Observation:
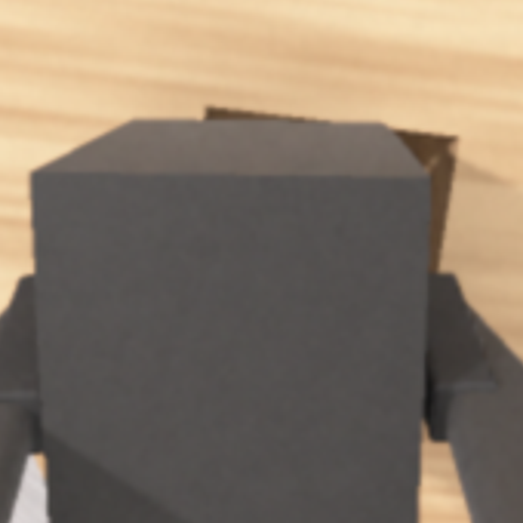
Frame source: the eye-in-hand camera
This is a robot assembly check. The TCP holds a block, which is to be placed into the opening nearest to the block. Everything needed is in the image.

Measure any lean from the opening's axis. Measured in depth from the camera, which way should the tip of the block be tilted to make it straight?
Toward the camera
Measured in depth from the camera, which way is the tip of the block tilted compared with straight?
Away from the camera
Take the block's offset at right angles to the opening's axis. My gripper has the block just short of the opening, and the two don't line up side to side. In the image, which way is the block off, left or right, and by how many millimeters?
Left, 8.7 mm
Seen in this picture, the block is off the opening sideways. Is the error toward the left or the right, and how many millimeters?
Toward the left, 8.7 mm
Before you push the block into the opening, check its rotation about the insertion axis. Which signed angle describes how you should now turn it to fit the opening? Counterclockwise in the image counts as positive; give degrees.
-6°
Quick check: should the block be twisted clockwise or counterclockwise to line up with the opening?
clockwise
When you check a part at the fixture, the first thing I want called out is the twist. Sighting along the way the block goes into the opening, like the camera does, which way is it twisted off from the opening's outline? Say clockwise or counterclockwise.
counterclockwise
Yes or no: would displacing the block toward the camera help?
No
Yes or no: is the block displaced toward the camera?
Yes
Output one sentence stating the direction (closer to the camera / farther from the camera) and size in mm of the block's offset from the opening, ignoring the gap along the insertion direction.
The block is 2.0 mm closer to the camera.
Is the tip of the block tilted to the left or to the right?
The tip is tilted to the right.
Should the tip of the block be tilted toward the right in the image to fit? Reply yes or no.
no
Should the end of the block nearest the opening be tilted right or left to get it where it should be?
left
